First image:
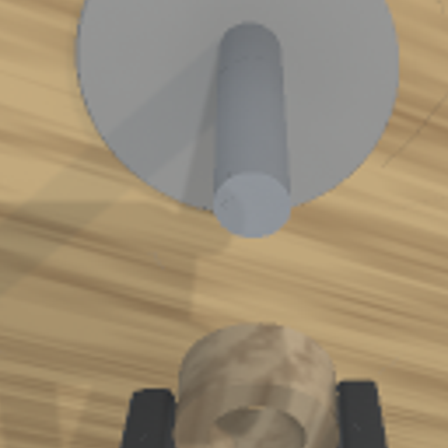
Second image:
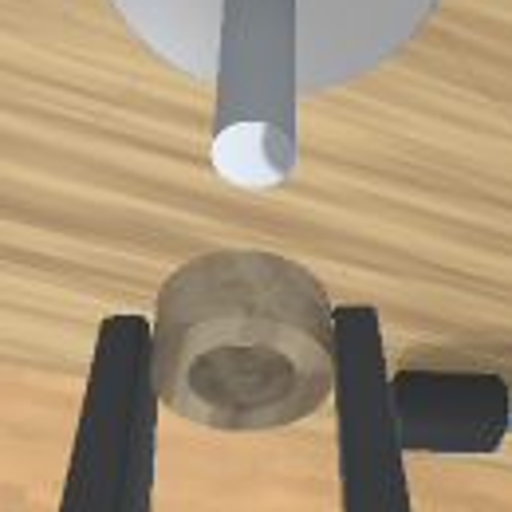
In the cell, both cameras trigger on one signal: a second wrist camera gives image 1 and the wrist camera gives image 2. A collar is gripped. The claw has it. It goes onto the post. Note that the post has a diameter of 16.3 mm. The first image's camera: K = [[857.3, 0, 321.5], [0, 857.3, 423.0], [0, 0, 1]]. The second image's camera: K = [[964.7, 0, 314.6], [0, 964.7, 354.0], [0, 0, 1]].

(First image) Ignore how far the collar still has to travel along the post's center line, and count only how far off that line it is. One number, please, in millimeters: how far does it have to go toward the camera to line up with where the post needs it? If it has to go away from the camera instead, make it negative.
+5 mm
